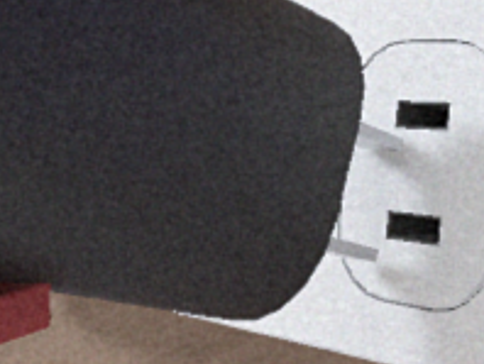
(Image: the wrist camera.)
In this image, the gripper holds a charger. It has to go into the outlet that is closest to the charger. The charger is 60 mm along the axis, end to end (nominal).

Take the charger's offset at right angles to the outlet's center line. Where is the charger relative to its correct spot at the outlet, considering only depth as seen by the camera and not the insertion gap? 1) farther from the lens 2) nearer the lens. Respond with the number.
1
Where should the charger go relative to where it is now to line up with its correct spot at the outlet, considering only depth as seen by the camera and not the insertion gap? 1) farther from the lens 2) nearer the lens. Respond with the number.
2
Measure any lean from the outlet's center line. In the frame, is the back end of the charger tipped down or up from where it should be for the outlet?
up
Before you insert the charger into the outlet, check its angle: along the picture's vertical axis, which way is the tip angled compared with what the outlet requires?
Down
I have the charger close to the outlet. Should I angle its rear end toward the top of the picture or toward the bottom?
Bottom
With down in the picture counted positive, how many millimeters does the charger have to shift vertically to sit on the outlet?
-3 mm
